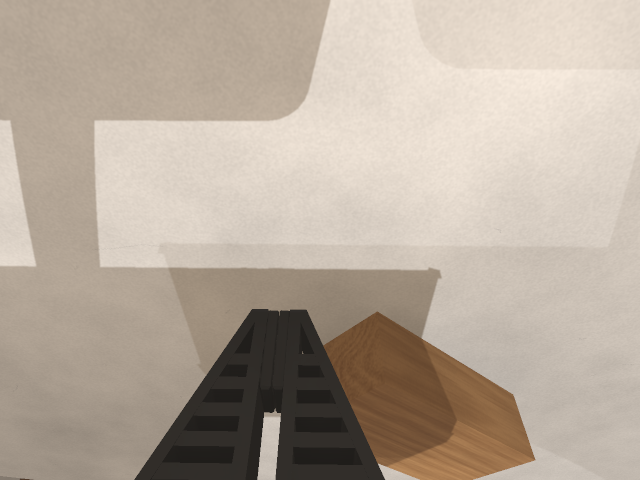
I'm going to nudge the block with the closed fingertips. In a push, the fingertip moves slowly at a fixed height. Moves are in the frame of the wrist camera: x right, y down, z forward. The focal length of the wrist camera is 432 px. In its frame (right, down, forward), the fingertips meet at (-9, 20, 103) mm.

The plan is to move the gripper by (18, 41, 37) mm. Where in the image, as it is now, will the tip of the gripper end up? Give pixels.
(347, 427)

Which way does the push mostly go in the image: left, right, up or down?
down

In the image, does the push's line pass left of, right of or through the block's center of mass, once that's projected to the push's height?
Left of it

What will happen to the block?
It slides, and turns counterclockwise by about 20° (seen from above).

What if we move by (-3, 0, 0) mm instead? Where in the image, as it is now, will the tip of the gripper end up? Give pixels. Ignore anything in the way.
(268, 321)
